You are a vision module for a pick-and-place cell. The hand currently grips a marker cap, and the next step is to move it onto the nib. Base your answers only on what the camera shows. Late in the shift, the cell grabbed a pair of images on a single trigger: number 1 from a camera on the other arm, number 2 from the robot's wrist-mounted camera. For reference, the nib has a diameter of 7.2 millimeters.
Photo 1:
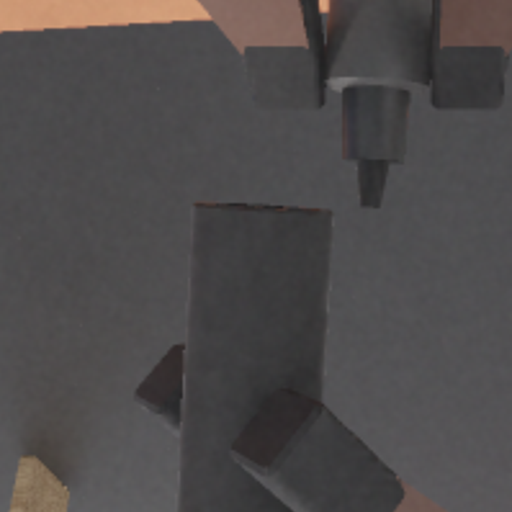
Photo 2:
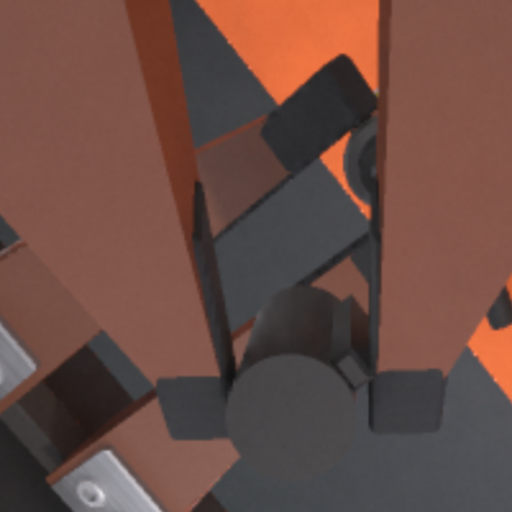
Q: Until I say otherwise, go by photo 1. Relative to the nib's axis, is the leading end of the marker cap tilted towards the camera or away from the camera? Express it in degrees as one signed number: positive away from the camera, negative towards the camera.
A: -2
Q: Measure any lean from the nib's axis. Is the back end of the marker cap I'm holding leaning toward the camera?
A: No.
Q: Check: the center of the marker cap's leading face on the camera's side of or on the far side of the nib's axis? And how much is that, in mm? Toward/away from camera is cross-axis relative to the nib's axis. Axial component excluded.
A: Camera's side, 17.9 mm
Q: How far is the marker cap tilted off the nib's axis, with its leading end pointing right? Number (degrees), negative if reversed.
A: 0
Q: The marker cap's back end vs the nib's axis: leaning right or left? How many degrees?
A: 0°
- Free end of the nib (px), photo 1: (370, 207)
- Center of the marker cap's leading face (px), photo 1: (264, 206)
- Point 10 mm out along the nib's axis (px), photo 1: (365, 301)
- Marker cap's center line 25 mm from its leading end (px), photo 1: (248, 483)
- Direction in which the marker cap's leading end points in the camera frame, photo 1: [0.06, -1.00, -0.05]
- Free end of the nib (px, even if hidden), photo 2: (387, 176)
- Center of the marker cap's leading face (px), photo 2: (304, 337)
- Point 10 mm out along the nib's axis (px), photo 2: (387, 189)
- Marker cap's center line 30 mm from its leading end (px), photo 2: (291, 416)
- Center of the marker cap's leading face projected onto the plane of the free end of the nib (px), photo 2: (305, 336)
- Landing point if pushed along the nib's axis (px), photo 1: (264, 199)
